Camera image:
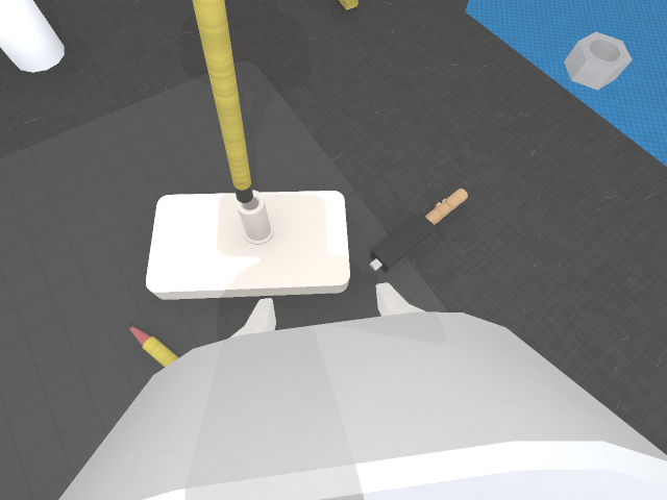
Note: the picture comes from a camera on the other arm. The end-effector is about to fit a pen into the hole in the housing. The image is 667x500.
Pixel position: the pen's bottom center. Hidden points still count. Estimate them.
[244, 197]

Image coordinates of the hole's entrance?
[250, 202]

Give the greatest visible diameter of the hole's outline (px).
16

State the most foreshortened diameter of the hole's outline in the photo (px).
14

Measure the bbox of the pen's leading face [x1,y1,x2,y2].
[238, 191, 251, 202]

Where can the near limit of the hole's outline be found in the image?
[252, 208]

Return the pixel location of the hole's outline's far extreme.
[247, 195]

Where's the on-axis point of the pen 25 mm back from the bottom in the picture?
[239, 167]

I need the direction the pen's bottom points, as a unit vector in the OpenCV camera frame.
[-0.10, 0.40, 0.91]

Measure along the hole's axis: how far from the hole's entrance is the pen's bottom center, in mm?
14.2 mm

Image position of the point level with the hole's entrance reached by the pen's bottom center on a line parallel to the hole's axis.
[249, 210]

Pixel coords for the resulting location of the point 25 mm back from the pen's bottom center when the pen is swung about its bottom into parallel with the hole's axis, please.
[235, 167]

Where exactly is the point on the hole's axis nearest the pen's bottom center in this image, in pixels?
[245, 188]

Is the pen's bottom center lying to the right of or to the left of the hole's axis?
left

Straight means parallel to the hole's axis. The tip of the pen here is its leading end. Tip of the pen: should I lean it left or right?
Right.

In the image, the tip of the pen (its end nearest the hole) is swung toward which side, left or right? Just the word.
left

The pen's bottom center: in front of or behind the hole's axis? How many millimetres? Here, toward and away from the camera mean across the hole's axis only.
5.1 mm in front
